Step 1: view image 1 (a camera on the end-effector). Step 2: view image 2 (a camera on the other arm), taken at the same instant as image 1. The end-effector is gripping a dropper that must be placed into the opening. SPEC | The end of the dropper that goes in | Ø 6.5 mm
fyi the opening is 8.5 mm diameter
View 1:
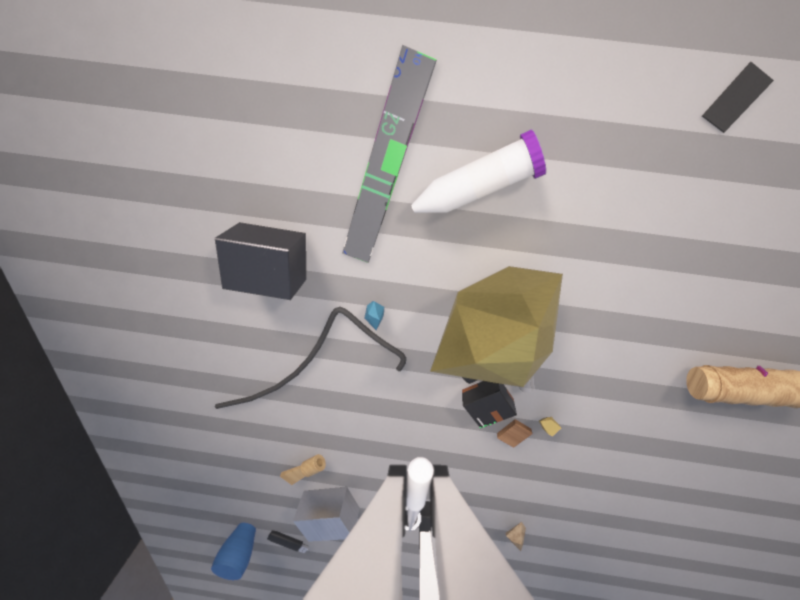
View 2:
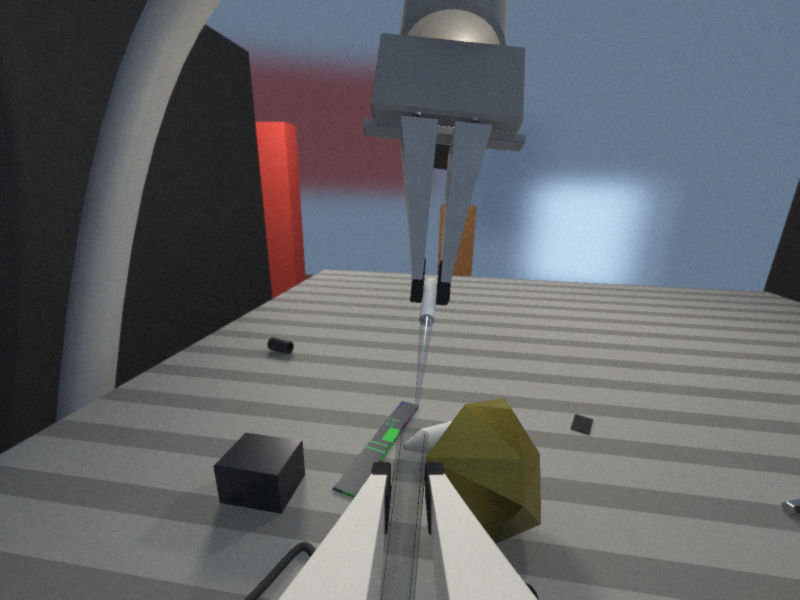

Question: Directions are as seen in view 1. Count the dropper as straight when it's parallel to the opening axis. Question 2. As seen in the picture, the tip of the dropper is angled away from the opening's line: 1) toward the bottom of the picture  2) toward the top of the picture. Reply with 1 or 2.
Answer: 1
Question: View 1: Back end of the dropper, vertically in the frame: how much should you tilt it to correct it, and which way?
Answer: 20.8°, down
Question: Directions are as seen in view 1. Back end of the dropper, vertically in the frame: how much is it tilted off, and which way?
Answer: 20.8°, up
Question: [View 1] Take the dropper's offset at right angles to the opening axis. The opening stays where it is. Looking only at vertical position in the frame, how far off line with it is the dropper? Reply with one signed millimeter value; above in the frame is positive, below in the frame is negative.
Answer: -4.2 mm
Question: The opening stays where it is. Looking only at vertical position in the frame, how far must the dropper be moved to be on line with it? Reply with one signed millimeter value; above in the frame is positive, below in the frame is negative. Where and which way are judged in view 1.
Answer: +4.2 mm
